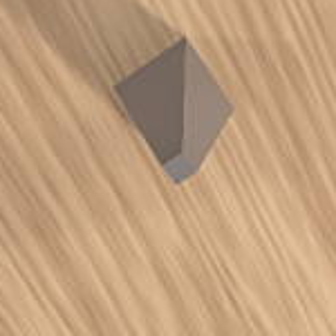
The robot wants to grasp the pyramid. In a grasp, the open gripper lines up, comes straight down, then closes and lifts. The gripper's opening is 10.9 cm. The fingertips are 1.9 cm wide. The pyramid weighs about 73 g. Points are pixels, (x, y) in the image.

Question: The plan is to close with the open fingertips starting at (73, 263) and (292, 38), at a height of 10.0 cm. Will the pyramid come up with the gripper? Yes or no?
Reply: Yes
